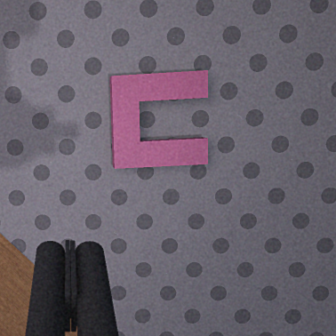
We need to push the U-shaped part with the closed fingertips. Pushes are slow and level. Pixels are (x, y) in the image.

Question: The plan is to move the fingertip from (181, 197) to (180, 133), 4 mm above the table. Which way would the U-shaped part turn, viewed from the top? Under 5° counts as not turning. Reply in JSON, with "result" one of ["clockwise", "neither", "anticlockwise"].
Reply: {"result": "anticlockwise"}
